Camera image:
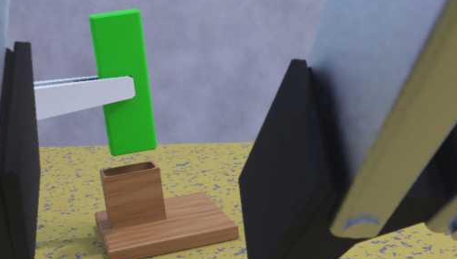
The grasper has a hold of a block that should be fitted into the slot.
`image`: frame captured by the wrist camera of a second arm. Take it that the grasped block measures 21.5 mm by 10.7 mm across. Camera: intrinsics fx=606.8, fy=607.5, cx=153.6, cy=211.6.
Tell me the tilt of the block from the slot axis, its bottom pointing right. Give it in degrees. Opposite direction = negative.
0
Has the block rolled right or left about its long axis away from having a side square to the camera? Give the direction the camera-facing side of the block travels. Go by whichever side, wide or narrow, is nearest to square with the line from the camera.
right
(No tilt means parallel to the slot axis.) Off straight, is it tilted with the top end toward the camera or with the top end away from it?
Top toward
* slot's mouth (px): [128, 168]
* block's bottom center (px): [133, 149]
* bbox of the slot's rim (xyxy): [102, 161, 156, 177]
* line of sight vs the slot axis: 75 degrees
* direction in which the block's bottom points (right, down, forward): [0.12, 0.90, 0.41]
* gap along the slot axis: 8.2 mm
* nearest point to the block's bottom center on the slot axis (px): [126, 151]
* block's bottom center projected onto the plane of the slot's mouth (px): [135, 166]
